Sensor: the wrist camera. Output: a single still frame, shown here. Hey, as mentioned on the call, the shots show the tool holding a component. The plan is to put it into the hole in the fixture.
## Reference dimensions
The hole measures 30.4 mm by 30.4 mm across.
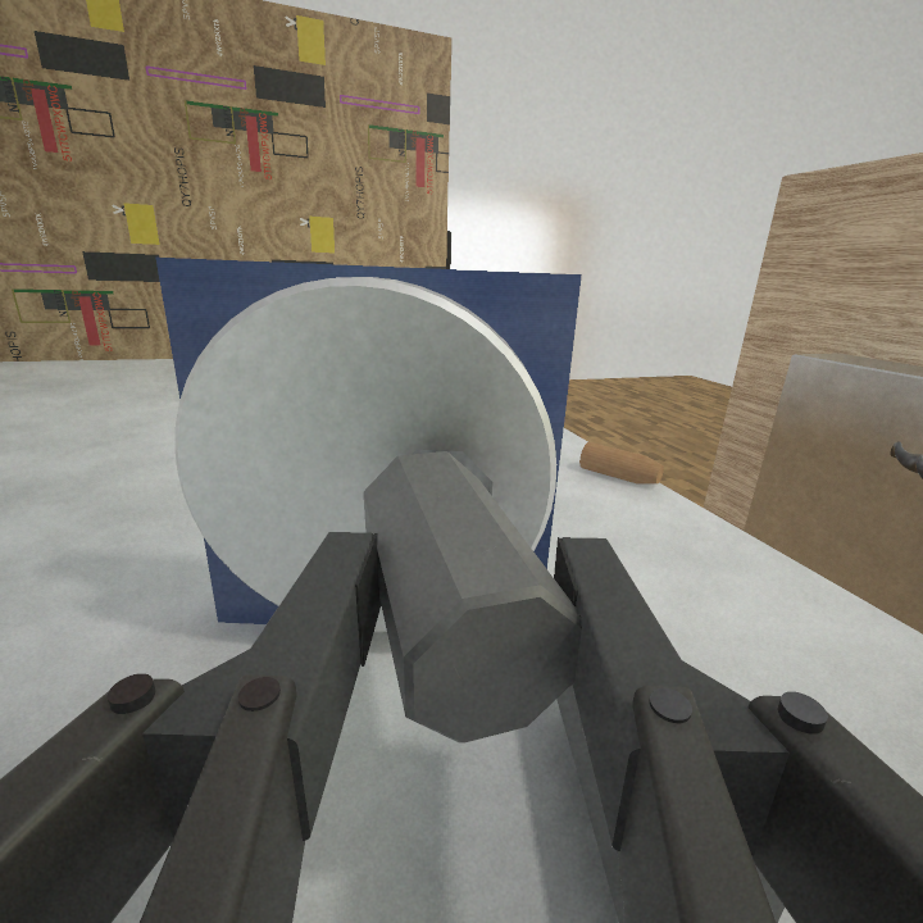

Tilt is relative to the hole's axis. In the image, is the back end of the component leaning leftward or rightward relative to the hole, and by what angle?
Rightward, 18°
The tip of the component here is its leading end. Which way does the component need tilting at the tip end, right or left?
Right
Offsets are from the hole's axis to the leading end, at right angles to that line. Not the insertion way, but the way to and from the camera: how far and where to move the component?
4.1 mm farther from the camera
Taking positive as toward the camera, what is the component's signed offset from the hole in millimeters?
+4.1 mm
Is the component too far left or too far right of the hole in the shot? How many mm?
Left, 4.1 mm
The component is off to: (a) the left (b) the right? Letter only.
a
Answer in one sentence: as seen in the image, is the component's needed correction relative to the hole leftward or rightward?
Its needed correction is rightward.
